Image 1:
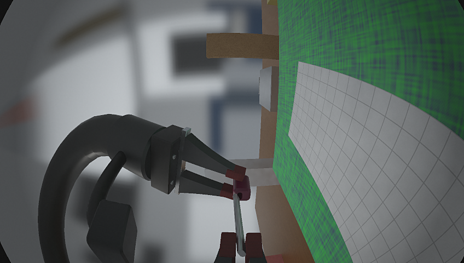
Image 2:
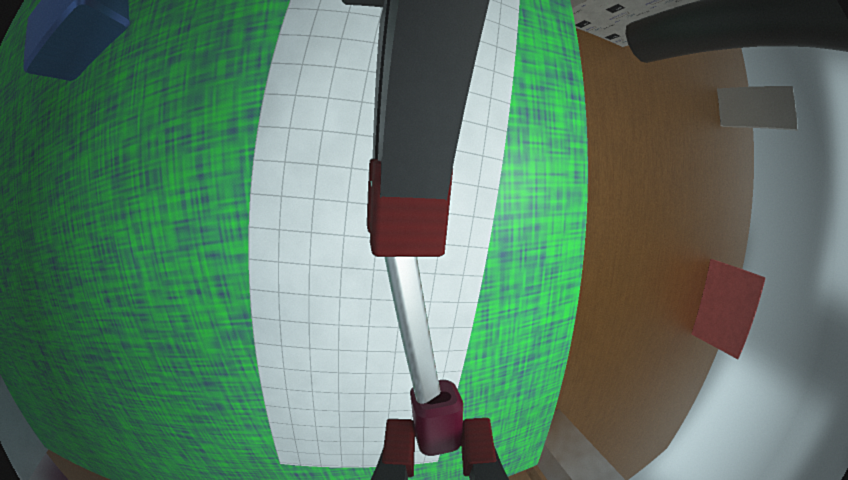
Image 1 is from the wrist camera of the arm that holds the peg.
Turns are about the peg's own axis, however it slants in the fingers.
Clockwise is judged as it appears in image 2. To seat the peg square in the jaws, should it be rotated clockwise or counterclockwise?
clockwise
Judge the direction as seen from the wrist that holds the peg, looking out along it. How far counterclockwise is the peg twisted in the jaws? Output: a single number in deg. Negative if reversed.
+25
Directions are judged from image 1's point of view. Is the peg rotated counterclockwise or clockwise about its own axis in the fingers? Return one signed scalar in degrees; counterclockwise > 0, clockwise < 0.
+25
